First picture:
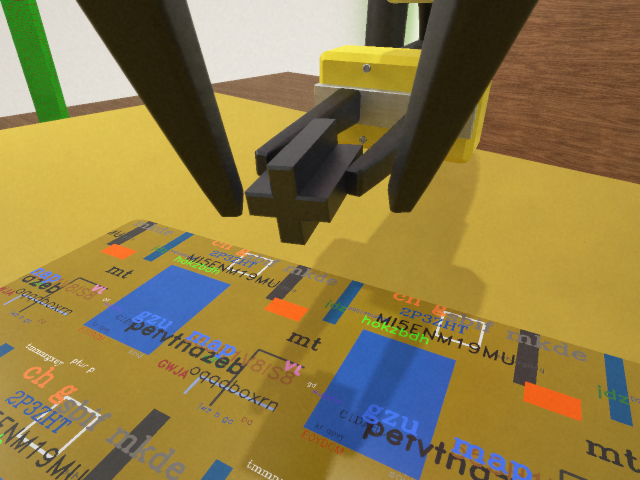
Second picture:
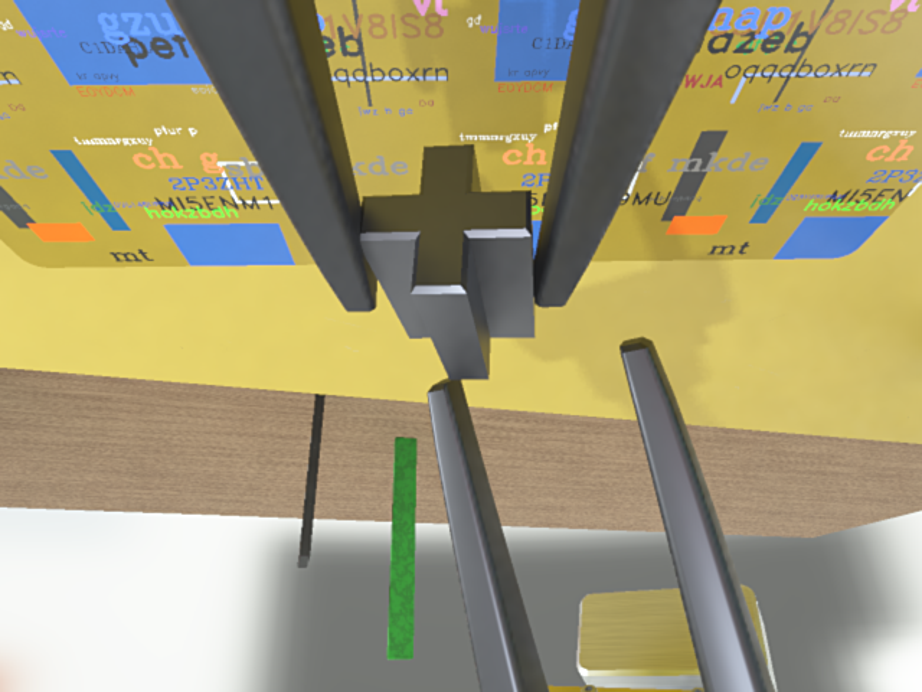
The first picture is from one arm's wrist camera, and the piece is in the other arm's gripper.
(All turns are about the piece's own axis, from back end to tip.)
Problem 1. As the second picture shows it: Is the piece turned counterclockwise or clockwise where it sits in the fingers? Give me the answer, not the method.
clockwise
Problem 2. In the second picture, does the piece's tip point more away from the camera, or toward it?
away
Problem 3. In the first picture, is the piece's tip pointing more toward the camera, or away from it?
toward
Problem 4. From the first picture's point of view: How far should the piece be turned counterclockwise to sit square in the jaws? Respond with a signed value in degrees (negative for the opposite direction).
-4
